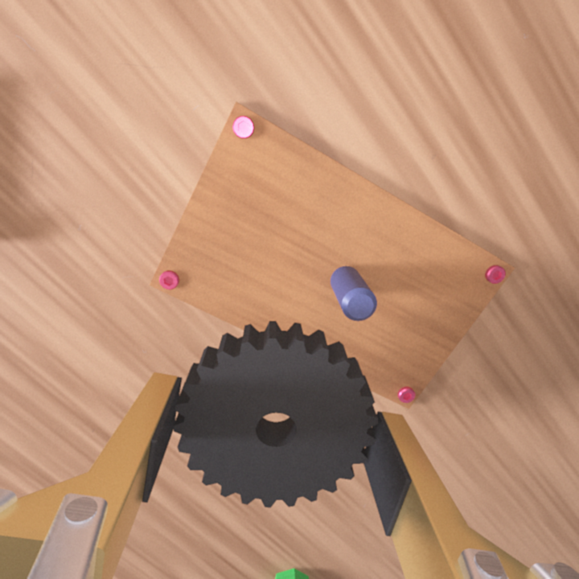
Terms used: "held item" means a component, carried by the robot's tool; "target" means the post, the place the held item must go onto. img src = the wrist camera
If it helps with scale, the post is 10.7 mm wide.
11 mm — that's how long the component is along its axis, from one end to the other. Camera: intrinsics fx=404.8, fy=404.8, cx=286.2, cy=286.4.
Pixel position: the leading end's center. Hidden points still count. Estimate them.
(276, 406)

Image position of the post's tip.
(360, 306)

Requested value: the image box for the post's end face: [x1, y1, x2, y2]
[347, 294, 373, 318]

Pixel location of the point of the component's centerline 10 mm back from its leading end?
(276, 428)

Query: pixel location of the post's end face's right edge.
(373, 303)

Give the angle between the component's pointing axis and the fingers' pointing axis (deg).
2

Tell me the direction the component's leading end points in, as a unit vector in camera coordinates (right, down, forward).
[-0.02, -0.33, 0.94]

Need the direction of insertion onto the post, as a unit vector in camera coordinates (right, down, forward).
[-0.04, -0.33, 0.94]

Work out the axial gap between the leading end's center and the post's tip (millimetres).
9

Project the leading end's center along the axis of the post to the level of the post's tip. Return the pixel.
(275, 388)

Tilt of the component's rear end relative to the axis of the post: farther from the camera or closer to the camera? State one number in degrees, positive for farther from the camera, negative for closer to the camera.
0

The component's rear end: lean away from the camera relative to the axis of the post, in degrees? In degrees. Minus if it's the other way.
0

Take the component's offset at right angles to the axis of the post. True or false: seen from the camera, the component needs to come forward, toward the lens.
True

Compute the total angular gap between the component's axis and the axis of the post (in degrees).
1
